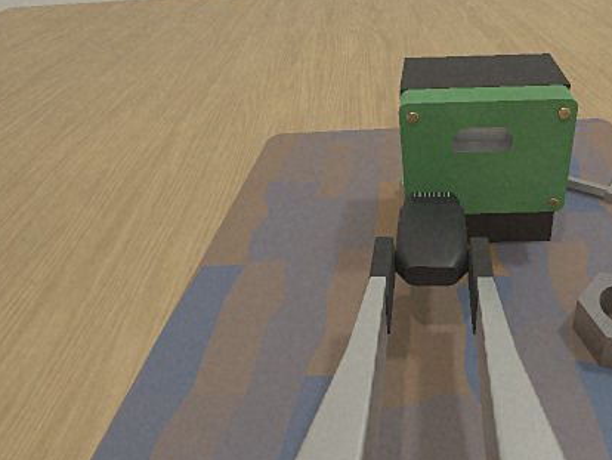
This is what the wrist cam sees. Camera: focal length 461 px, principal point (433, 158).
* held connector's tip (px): (431, 201)
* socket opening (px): (482, 139)
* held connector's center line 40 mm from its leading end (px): (431, 266)
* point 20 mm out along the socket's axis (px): (488, 165)
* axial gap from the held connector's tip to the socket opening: 3.1 mm
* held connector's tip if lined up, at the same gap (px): (483, 143)
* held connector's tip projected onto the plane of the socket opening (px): (431, 197)
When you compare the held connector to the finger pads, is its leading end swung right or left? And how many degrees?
0°
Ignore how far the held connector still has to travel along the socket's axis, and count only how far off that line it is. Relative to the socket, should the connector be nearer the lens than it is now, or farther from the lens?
Nearer
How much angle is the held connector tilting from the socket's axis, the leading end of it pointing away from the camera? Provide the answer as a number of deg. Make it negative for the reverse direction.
1
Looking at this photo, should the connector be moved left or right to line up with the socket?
It should be moved right.
